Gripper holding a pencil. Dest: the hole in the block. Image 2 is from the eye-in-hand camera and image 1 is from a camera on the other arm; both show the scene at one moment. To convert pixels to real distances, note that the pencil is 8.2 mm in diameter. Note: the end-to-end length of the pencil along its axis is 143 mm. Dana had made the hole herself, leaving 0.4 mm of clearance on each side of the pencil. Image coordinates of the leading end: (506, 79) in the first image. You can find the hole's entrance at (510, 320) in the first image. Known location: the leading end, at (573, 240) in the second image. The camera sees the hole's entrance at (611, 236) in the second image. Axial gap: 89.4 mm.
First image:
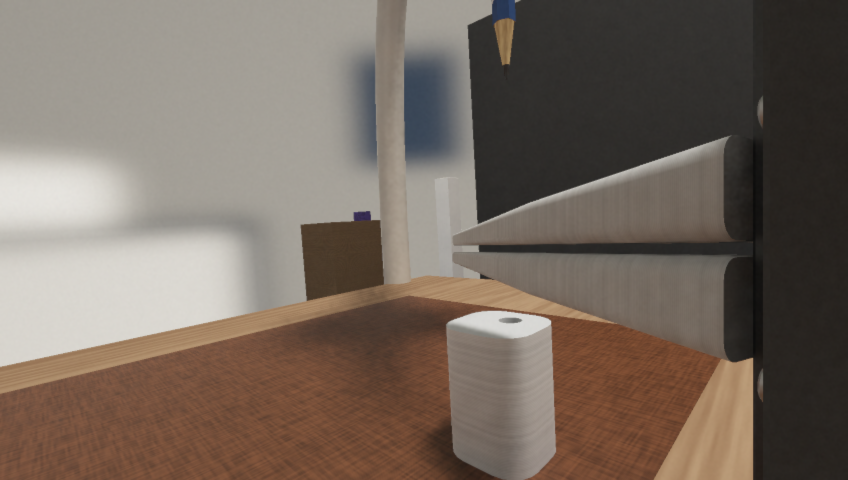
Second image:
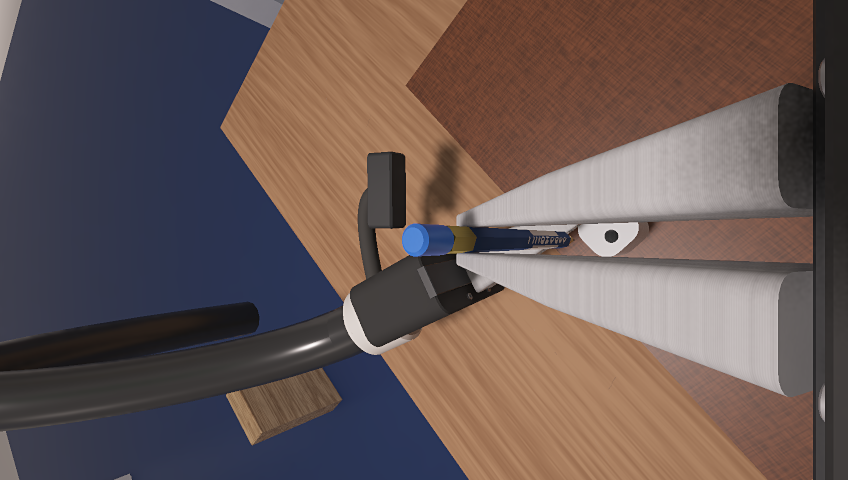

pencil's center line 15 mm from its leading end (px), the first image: (504, 36)
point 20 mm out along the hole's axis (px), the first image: (507, 268)
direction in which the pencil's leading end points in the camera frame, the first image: [0.06, 1.00, 0.07]
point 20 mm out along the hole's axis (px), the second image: (604, 236)
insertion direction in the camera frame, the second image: [0.55, 0.00, 0.84]
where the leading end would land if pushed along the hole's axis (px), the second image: (610, 240)
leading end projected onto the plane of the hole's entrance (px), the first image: (516, 320)
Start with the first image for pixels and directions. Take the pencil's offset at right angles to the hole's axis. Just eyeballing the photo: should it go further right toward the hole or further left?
It should go further left.
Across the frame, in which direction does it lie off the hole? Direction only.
right
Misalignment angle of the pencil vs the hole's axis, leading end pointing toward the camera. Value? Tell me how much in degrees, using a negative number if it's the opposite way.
0
